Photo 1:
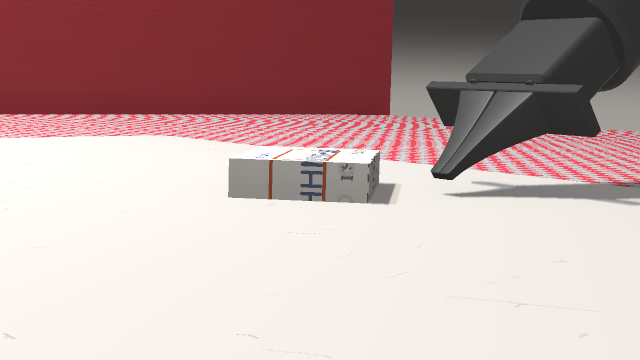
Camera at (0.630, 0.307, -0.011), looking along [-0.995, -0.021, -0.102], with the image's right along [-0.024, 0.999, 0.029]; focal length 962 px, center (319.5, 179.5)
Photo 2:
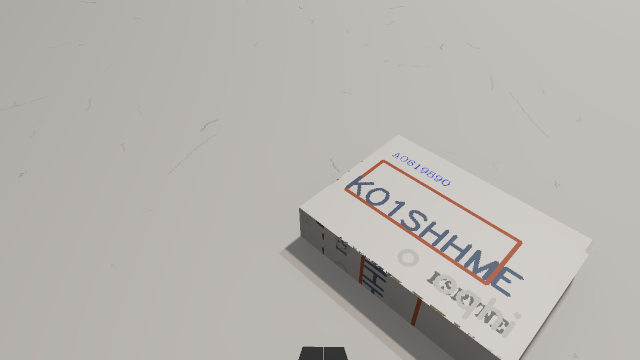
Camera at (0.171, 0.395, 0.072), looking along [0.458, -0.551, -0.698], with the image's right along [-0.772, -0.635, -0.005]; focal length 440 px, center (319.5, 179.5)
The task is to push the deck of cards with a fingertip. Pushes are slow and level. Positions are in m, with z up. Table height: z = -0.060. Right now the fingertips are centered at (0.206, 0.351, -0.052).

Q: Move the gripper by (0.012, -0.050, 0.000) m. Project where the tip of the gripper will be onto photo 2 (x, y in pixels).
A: (383, 226)

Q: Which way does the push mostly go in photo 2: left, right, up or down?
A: up

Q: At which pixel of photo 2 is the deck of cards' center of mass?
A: (437, 238)

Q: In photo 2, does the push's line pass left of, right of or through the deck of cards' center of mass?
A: Left of it

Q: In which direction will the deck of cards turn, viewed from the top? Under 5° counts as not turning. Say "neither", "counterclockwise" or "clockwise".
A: clockwise
